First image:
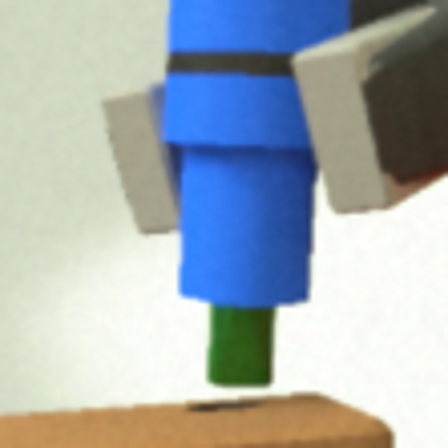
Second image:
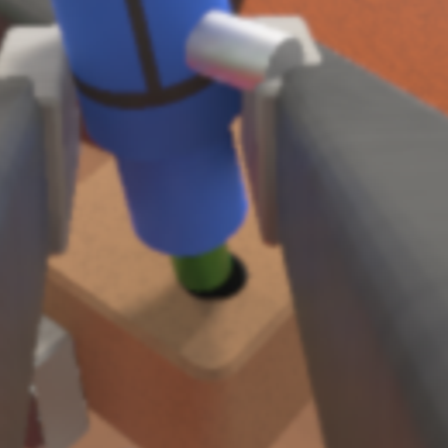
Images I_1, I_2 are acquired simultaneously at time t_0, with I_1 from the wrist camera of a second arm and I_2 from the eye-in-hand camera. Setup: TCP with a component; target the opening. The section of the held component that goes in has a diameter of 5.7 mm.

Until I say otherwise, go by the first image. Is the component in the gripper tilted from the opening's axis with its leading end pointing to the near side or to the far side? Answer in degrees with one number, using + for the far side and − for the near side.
6

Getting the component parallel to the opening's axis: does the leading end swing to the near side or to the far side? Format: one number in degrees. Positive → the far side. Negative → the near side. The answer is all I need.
-6

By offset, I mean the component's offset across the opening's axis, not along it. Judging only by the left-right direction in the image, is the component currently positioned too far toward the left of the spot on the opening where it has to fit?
No

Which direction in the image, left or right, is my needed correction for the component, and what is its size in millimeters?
Left, 1 mm

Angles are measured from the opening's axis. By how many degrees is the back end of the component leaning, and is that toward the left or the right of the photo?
7°, toward the right.

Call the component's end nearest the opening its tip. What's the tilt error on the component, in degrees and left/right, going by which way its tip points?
7° left
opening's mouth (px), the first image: (224, 406)
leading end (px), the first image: (239, 384)
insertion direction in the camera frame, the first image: [0.07, 1.00, 0.01]
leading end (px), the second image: (202, 268)
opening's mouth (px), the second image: (213, 274)
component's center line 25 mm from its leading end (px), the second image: (153, 56)
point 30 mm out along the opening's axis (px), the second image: (209, 13)
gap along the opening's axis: 2 mm
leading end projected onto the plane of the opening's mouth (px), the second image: (203, 281)
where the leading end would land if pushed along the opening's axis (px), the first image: (240, 405)

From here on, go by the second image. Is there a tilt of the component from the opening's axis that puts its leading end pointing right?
yes

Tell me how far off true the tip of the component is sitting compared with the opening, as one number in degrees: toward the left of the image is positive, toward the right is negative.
-9°

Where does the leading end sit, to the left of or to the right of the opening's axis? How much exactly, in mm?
left, 1 mm

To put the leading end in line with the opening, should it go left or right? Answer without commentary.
right
